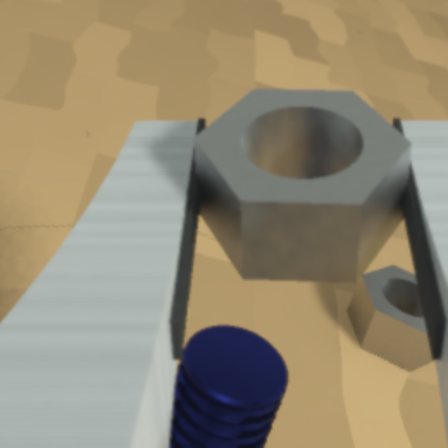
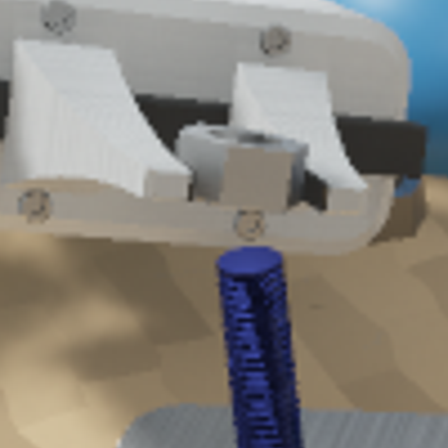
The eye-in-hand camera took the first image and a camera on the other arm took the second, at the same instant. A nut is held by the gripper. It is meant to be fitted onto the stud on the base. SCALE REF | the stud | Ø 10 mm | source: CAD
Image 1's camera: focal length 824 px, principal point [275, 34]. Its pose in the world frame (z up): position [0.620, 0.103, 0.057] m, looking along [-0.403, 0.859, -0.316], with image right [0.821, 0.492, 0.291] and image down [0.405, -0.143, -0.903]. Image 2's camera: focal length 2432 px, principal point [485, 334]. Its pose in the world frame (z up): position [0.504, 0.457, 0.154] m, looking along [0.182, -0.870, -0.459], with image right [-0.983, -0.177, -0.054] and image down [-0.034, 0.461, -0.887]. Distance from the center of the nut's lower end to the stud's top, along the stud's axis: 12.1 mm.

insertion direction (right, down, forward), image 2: [0.05, 0.89, 0.46]
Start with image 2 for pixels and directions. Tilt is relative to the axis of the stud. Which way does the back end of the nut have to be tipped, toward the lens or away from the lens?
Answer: Toward the lens
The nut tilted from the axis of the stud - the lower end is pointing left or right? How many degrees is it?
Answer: 14.0° left
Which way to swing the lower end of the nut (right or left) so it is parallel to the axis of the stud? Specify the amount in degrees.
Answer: 14.0° right
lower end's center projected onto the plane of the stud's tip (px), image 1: [262, 324]
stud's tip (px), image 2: [249, 259]
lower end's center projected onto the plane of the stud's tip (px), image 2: [245, 278]
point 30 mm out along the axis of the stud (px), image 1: [346, 55]
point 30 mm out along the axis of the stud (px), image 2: [227, 60]
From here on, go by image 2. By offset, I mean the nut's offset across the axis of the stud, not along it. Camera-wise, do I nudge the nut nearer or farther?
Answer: farther
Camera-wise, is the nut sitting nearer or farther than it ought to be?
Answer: nearer
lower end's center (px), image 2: [236, 198]
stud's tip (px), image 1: [237, 361]
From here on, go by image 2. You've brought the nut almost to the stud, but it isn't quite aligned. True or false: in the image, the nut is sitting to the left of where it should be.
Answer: True
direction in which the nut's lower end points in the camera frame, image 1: [0.00, 0.88, 0.48]
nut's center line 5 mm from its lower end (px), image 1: [301, 173]
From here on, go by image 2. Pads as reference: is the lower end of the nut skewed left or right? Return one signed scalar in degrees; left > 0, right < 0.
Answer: 0.0
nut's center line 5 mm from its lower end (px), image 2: [241, 162]
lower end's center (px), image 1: [300, 217]
